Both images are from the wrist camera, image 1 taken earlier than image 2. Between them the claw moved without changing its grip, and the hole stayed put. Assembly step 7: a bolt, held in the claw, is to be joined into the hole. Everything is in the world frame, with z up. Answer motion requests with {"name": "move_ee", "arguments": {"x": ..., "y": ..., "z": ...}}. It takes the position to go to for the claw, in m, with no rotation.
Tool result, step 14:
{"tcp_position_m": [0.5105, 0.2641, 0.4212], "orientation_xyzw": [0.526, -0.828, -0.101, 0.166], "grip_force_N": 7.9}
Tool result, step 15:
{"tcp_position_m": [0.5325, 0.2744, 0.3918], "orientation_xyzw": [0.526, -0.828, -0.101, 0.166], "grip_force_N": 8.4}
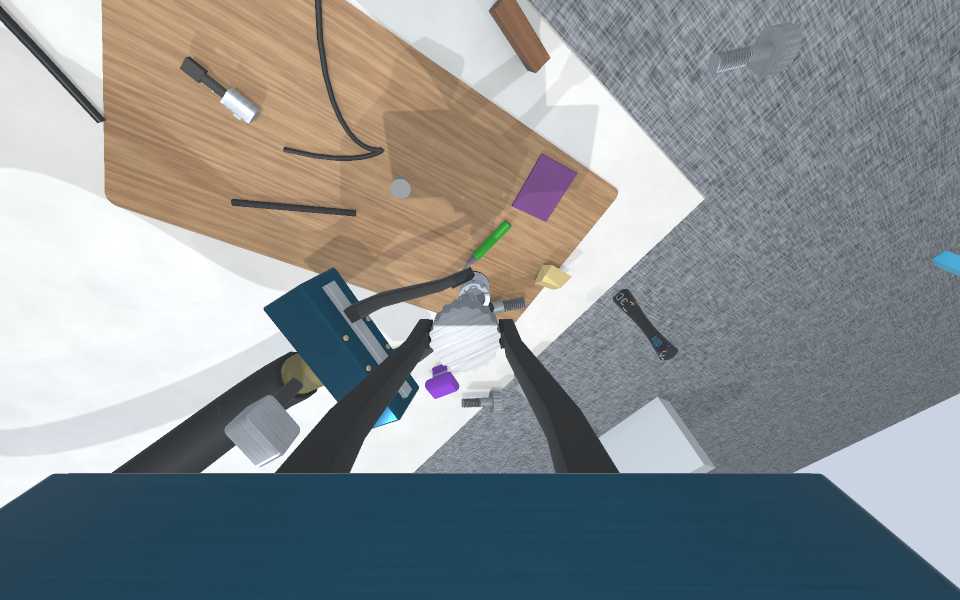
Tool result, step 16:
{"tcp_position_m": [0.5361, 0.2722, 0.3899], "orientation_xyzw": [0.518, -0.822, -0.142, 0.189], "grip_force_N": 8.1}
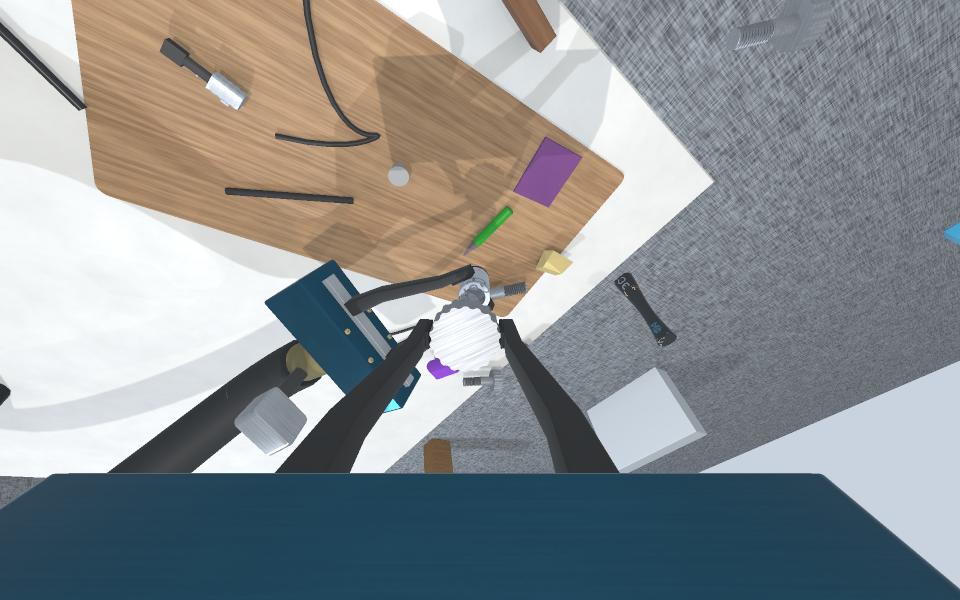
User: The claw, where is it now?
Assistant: [0.5361, 0.2722, 0.3899]
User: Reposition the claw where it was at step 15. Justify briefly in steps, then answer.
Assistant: Now at [0.5361, 0.2722, 0.3899]
Move by [-0.0036, 0.0022, 0.0019]
x: 0.5361 - 0.0036 = 0.5325
y: 0.2722 + 0.0022 = 0.2744
z: 0.3899 + 0.0019 = 0.3918
Answer: {"name": "move_ee", "arguments": {"x": 0.5325, "y": 0.2744, "z": 0.3918}}
